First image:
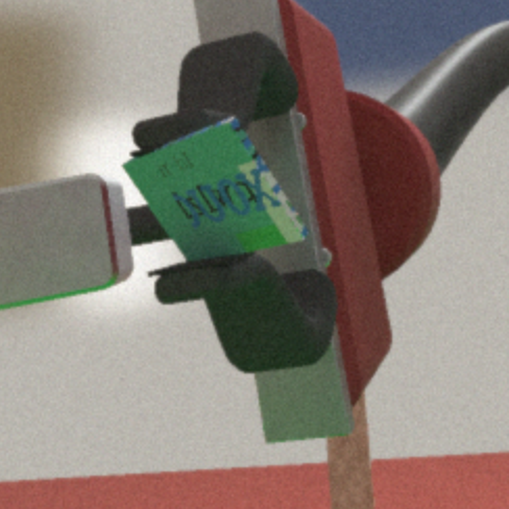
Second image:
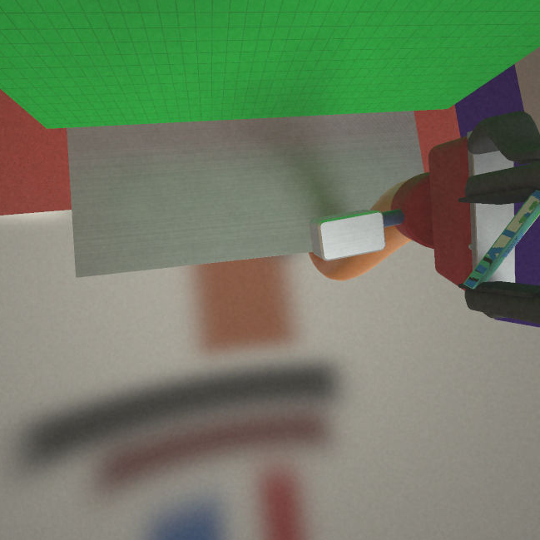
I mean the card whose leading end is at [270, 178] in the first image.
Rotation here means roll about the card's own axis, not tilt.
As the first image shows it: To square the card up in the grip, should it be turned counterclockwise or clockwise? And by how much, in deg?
29° clockwise

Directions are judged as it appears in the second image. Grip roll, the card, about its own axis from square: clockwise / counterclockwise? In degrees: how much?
29° clockwise

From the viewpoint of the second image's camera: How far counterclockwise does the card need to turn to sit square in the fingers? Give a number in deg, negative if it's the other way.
29
